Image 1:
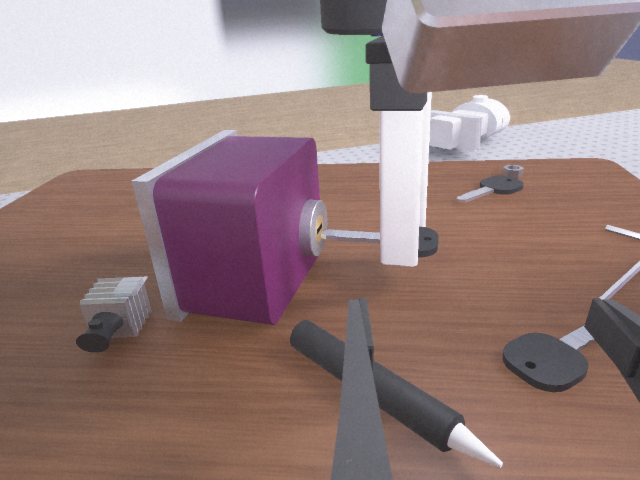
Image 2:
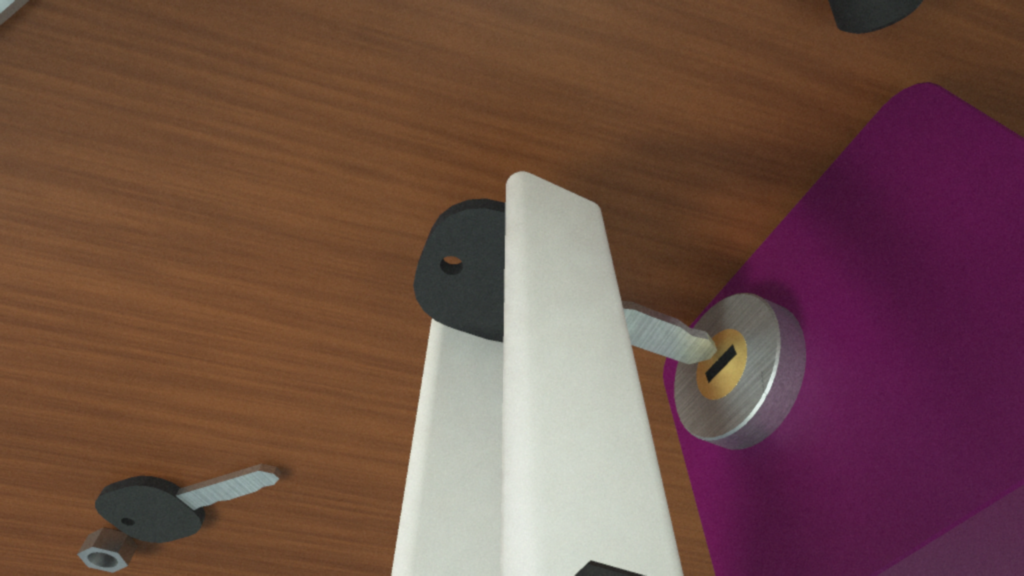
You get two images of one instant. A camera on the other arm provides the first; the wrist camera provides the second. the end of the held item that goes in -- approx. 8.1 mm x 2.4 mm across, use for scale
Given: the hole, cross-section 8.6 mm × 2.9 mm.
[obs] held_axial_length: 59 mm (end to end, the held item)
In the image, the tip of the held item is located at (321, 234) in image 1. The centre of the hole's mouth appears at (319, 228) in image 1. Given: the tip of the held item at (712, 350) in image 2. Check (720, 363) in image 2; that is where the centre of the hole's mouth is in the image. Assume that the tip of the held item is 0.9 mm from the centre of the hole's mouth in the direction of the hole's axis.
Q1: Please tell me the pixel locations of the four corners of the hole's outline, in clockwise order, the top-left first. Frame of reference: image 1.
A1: (321, 222), (322, 227), (317, 234), (316, 229)

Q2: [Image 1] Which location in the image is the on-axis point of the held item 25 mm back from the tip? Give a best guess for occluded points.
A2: (369, 237)

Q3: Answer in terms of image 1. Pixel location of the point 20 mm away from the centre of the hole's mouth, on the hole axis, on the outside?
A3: (357, 231)

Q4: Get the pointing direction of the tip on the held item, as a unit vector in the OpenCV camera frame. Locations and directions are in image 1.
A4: [-0.97, -0.07, 0.22]

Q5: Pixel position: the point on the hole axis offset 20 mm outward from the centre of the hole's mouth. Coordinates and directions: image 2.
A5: (632, 328)

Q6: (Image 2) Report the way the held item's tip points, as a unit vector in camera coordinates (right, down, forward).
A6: [0.92, 0.32, 0.21]

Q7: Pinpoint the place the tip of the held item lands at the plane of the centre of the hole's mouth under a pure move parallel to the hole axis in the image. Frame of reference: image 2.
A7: (715, 352)

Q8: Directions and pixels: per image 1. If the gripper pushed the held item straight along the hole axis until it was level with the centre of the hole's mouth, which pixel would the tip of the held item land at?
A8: (319, 234)

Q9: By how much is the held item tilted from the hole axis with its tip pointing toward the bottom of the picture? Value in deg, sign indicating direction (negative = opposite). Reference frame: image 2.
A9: -3

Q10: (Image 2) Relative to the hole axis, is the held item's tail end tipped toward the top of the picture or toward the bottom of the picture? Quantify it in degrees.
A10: 3° down

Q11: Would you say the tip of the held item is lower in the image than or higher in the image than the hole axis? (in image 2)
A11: Higher

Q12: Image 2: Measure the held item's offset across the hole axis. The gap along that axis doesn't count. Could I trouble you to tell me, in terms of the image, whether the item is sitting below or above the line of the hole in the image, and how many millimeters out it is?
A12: Above, 1.8 mm

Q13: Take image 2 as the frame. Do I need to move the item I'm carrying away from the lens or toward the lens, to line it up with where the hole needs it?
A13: I need to move it toward the lens.

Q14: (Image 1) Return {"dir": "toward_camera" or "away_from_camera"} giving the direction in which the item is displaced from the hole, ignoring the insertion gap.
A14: {"dir": "away_from_camera"}

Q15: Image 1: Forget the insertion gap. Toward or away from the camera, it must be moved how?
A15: Toward the camera

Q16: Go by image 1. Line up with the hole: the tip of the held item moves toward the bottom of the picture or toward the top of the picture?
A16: Up

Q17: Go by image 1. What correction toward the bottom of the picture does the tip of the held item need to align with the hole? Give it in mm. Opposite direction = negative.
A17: -3.0

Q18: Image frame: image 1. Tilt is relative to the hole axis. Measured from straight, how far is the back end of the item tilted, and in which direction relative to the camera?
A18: 4°, away from the camera

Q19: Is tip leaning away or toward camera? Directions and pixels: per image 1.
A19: toward
